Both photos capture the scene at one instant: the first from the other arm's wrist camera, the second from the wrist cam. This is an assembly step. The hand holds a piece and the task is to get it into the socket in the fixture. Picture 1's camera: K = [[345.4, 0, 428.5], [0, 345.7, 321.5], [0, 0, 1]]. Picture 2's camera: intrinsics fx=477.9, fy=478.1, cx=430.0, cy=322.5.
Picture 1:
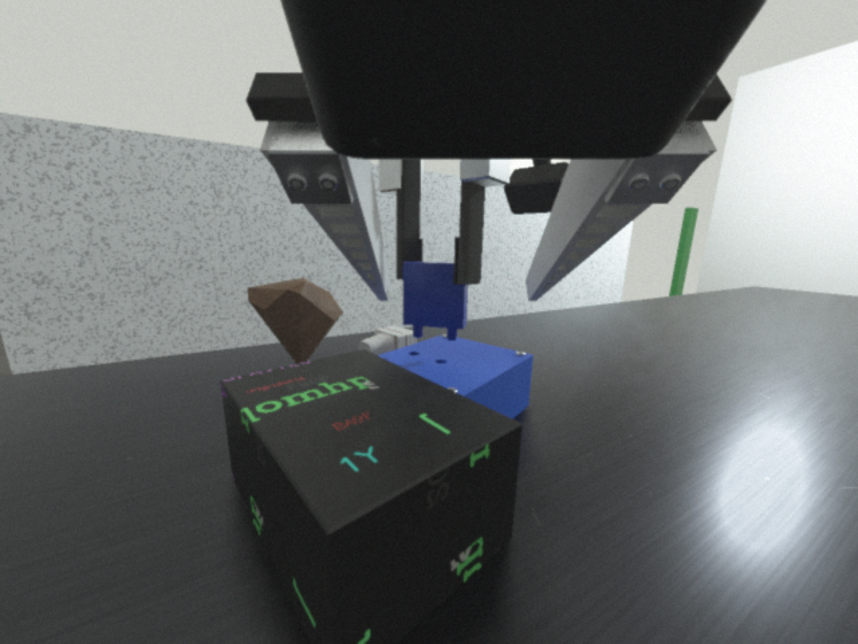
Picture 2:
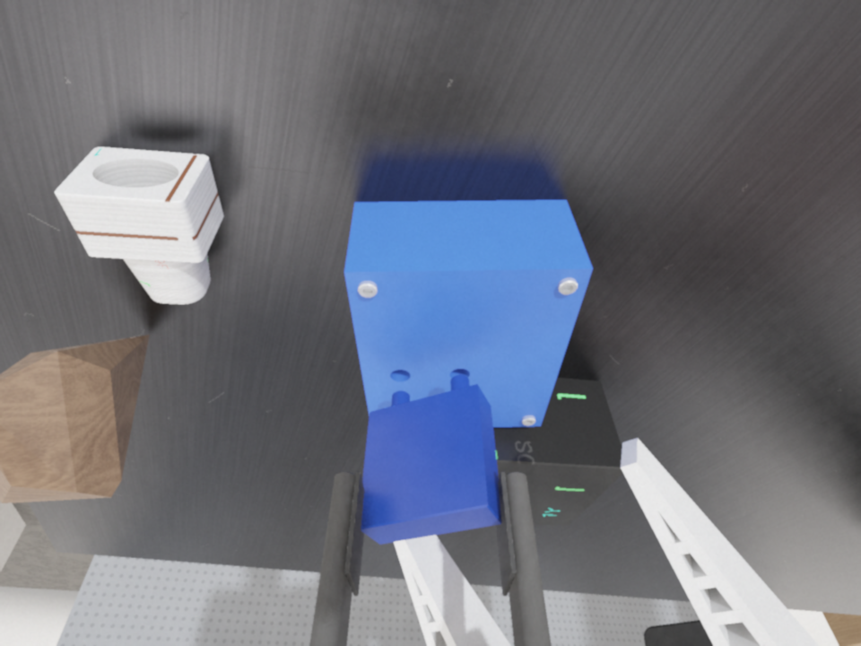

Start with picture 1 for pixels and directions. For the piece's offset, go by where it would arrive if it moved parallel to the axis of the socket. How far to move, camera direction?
5.4 mm toward the camera.
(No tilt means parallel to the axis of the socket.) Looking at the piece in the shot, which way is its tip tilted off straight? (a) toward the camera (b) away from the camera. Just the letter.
a
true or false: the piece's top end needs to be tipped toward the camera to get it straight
true
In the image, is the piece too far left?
No
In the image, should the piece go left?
Yes
